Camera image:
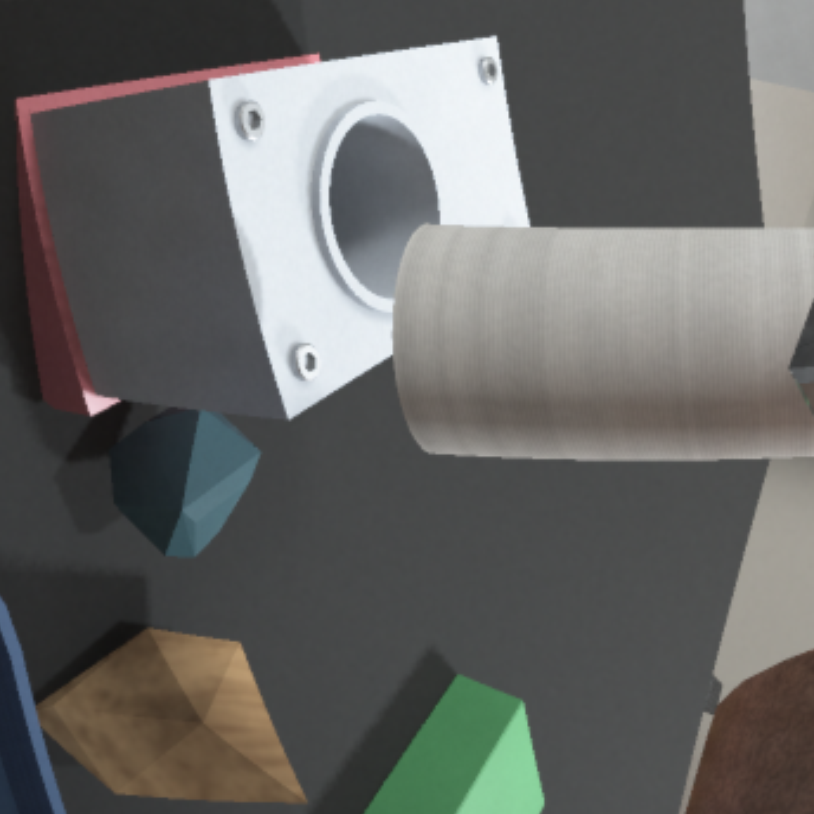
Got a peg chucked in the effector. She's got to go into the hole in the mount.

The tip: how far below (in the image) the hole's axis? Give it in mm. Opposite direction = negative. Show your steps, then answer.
Tip at [431, 338], hole at [388, 206]
Gap along the axis ≈ 24.9 mm
Pushed straight in, it lands at [279, 336]
Its miss has a component of 126.6 px toward the bottom of the picture
Scale that way ≈ 7.83 px/mm
Offset = 126.6 / 7.83 = 16.2 mm
Answer: 16.2

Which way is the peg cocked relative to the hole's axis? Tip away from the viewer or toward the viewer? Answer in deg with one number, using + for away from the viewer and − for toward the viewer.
-18

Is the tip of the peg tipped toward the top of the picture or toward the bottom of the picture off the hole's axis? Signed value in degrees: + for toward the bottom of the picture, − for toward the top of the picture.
-4

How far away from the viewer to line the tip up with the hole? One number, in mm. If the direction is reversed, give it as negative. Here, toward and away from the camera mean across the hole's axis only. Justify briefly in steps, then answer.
Tip at [431, 338], hole at [388, 206]
Gap along the axis ≈ 24.9 mm
Pushed straight in, it lands at [279, 336]
Its miss has a component of 119.6 px toward the viewer
Scale that way ≈ 4.87 px/mm
Offset = 119.6 / 4.87 = 24.6 mm
Answer: 24.6

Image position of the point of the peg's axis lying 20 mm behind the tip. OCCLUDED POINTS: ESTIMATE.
[607, 344]

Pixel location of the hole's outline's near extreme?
[329, 203]

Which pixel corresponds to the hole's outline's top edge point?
[384, 114]

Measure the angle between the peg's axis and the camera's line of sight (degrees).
71

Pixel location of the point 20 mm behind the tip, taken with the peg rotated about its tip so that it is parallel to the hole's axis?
[586, 335]
